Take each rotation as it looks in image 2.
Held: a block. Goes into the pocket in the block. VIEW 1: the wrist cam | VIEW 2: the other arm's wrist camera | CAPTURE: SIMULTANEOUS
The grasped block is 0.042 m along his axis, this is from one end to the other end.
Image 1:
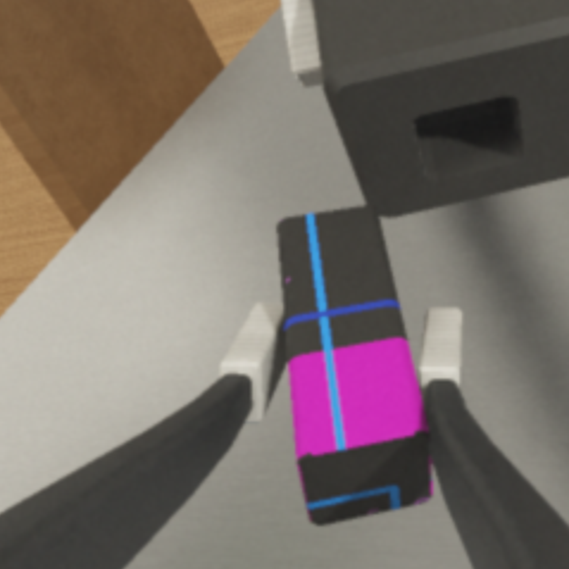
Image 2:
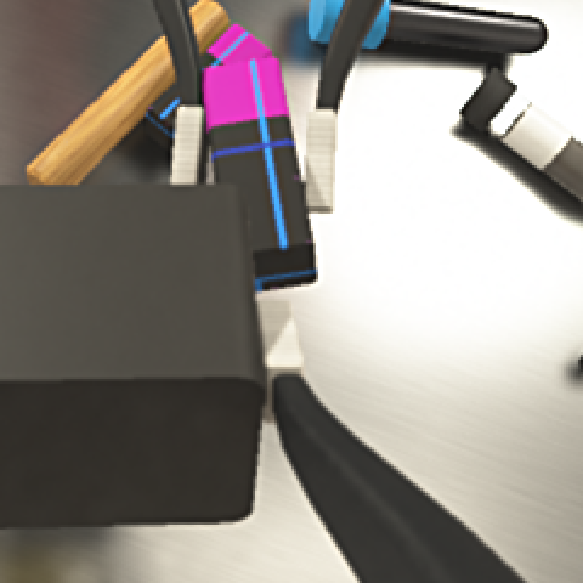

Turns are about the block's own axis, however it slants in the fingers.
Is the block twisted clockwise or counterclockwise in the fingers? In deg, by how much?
Clockwise, 1.6°
